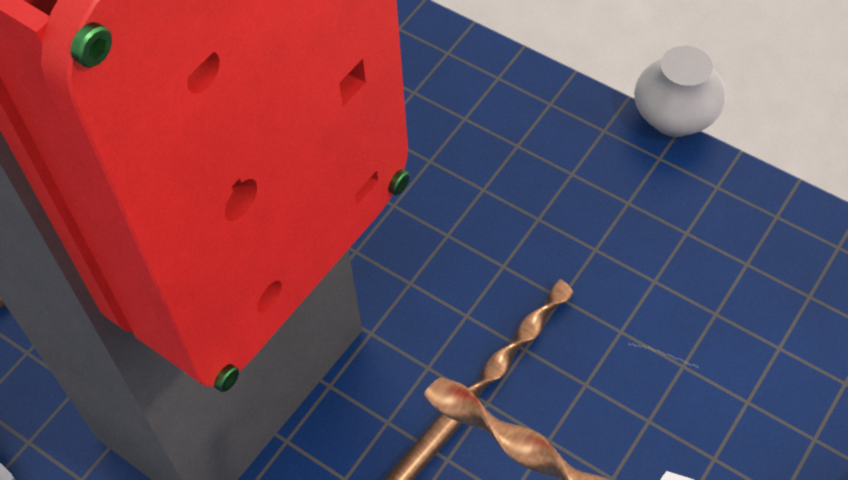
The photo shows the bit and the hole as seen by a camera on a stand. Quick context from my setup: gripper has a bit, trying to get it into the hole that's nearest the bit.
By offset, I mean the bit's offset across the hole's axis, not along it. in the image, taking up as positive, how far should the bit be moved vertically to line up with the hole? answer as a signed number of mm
-3 mm

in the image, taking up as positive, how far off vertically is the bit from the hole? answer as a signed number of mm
+3 mm

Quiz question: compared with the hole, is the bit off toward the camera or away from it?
Toward it
